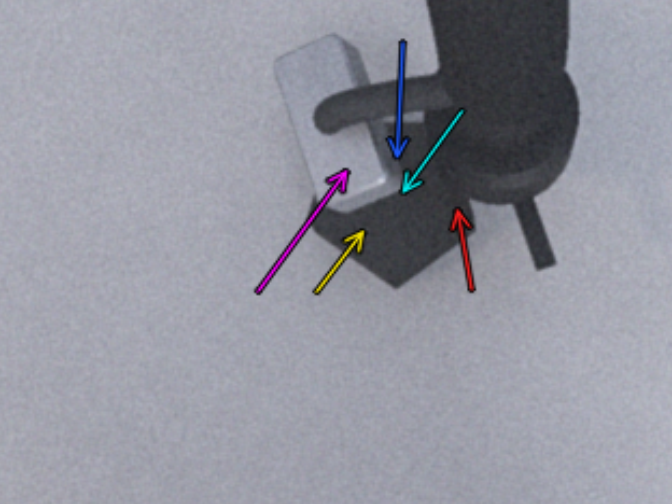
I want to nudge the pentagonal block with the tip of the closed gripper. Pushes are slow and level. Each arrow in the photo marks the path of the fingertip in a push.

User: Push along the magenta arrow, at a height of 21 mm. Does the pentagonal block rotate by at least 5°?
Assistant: Yes
